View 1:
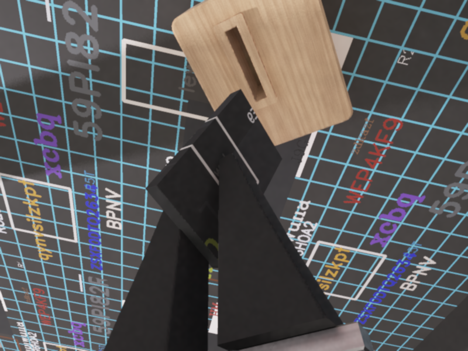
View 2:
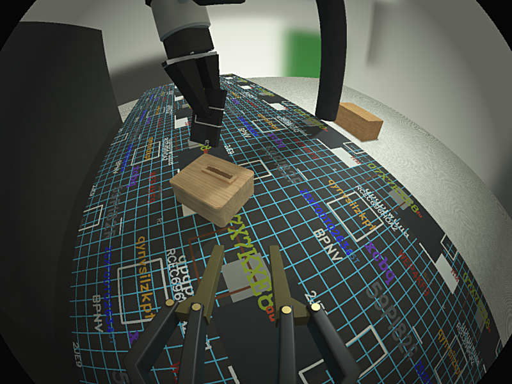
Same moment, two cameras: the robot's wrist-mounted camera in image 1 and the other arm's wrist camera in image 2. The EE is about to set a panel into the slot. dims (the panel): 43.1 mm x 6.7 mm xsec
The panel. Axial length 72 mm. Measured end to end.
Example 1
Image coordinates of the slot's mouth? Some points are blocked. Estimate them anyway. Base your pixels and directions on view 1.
[247, 66]
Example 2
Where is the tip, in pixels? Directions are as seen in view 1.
[257, 127]
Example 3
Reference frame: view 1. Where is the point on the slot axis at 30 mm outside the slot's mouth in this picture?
[243, 83]
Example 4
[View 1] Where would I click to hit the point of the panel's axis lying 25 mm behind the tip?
[237, 156]
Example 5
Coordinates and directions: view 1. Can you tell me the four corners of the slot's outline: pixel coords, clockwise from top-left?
[224, 32], [236, 26], [267, 97], [256, 101]
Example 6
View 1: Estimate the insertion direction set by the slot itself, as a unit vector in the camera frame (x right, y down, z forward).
[0.09, -0.56, 0.82]
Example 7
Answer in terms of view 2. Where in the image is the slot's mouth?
[218, 172]
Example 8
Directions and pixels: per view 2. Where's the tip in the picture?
[203, 143]
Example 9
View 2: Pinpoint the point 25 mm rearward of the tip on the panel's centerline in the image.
[205, 124]
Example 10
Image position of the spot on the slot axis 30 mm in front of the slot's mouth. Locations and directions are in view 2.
[215, 153]
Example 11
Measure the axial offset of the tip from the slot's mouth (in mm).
38.2
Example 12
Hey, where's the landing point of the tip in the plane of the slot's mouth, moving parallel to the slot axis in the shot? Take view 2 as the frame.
[207, 166]
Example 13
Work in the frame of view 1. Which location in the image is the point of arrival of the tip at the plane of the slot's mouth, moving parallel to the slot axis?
[259, 99]
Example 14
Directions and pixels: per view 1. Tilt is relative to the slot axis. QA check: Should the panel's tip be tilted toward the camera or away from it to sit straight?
The tip should be tilted 11° away from the camera.
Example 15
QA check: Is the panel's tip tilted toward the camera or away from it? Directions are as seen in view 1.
The tip is tilted 11° toward the camera.
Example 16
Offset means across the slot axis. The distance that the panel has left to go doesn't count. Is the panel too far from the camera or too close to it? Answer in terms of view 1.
Too far from the camera, by 18.7 mm.
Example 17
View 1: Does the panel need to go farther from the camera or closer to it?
Closer to the camera, by 18.7 mm.
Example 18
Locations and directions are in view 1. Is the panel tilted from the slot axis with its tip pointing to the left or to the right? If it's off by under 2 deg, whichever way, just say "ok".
right
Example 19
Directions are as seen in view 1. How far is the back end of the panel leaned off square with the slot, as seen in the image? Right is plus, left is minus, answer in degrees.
-18°
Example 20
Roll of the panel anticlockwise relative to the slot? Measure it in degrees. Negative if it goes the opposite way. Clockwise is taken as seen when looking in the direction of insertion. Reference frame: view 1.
+7
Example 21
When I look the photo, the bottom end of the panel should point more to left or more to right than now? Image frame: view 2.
right
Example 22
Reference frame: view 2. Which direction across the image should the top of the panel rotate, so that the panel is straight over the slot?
Left
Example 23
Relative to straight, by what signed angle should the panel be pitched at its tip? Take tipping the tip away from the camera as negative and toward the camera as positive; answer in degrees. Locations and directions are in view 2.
-14°
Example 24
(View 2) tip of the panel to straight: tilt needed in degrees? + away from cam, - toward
+14°
